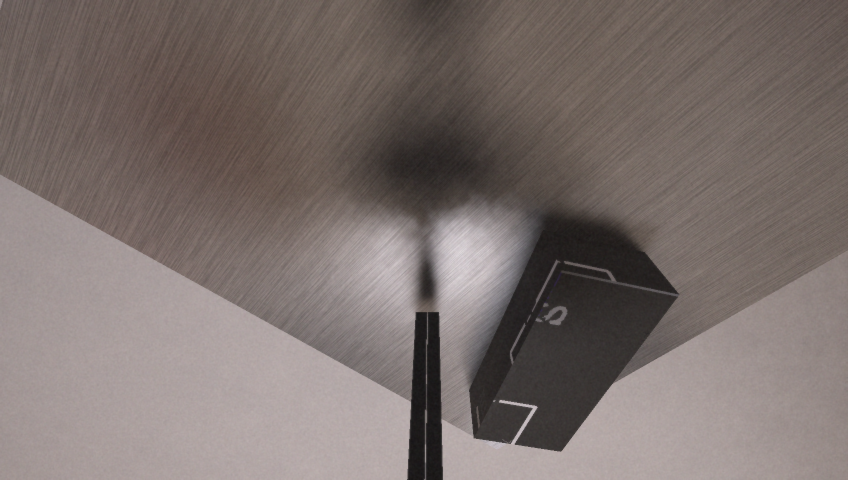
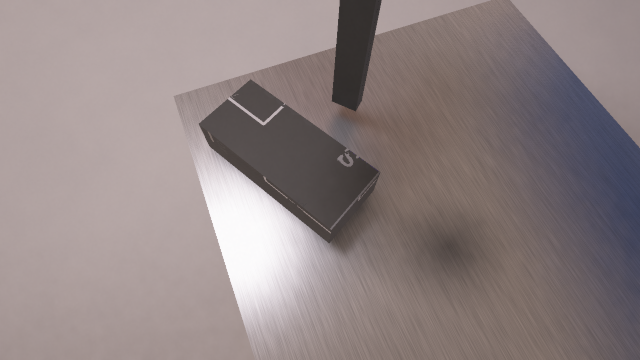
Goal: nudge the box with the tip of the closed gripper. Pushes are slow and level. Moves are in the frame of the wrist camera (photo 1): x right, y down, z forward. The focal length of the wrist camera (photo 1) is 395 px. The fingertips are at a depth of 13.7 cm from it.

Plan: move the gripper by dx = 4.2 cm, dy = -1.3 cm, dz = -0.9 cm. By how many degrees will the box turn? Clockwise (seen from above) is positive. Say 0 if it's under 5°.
18
